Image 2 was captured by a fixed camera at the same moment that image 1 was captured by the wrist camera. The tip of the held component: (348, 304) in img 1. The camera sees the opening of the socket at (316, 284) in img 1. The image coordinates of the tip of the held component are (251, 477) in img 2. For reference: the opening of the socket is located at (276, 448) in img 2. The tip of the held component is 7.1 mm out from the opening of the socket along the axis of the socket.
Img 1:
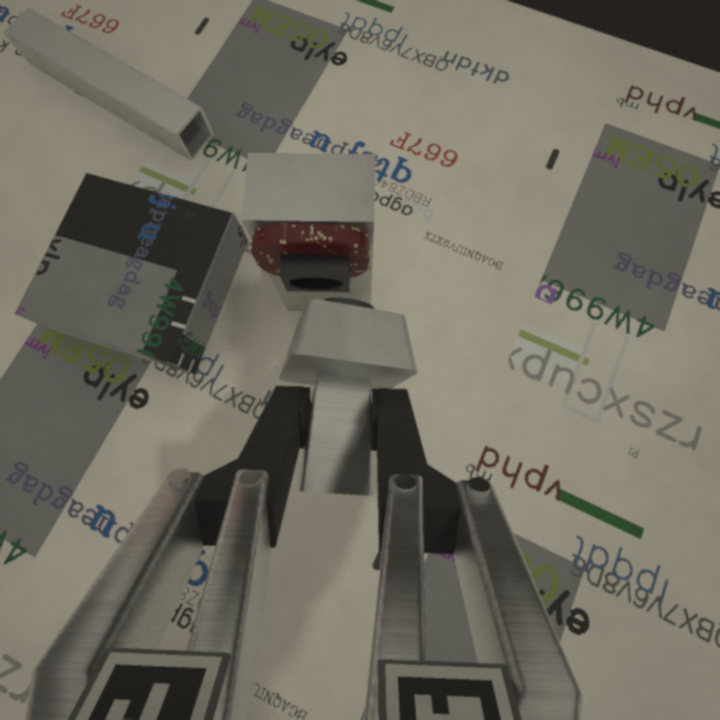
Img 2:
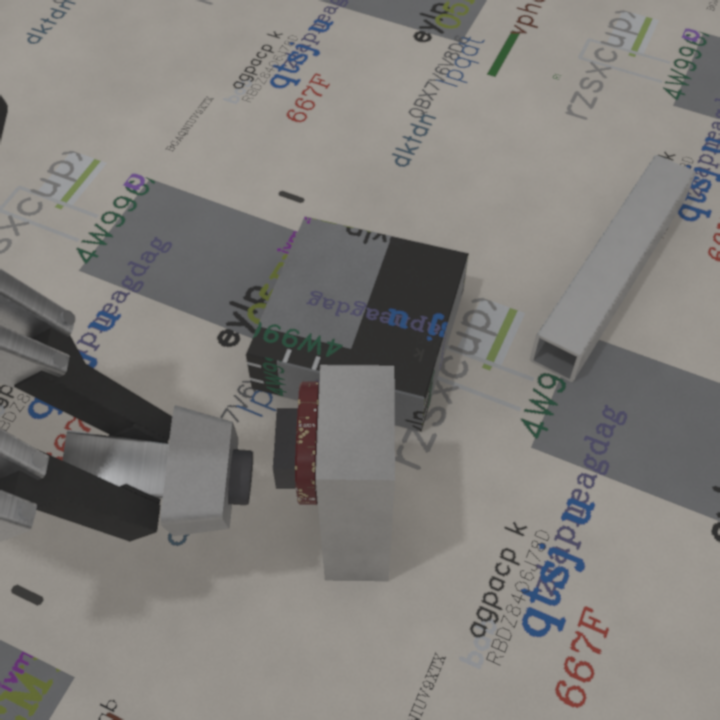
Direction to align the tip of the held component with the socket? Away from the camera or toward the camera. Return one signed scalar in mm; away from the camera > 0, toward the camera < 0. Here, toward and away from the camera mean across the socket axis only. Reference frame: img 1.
1.8

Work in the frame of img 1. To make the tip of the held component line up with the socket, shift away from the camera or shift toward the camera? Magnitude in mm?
away, 1.8 mm

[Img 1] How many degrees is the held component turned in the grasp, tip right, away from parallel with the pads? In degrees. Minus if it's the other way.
2

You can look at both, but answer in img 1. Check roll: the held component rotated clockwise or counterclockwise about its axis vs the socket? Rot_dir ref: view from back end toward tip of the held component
clockwise

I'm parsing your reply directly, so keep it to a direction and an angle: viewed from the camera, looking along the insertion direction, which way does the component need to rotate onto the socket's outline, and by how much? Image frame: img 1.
counterclockwise 16°

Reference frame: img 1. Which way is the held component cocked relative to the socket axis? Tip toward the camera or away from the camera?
away

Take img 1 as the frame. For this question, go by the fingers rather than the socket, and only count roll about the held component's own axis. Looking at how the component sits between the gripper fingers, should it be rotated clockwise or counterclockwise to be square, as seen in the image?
Counterclockwise

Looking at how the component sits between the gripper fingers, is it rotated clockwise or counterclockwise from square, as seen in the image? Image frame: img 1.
Clockwise
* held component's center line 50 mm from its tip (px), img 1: (336, 465)
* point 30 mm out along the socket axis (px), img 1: (311, 374)
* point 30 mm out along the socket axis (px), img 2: (181, 447)
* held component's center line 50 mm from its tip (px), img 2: (89, 466)
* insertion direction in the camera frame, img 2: [1.00, 0.01, -0.01]
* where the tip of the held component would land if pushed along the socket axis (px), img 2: (273, 478)
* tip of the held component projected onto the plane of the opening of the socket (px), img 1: (349, 283)

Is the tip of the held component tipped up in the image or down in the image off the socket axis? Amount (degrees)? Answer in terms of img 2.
down, 4 degrees

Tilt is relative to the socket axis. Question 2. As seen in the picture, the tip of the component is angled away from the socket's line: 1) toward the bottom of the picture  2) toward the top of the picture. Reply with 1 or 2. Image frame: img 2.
1
